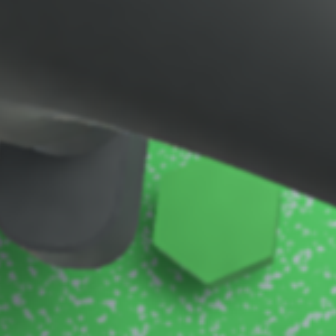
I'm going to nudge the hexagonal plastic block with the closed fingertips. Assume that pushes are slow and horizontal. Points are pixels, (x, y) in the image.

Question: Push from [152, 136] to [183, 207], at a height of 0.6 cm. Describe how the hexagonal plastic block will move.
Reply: It slides, and turns counterclockwise by about 30° (seen from above).
